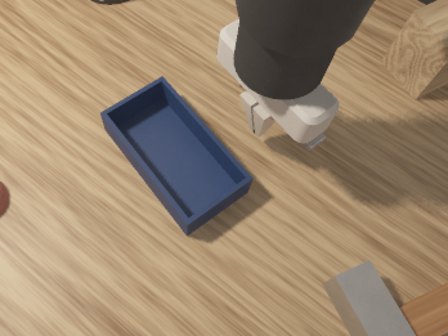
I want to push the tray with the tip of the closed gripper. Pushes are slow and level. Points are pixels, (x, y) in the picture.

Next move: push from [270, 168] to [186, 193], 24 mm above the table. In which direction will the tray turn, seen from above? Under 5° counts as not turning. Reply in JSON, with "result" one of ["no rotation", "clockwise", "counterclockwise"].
{"result": "clockwise"}
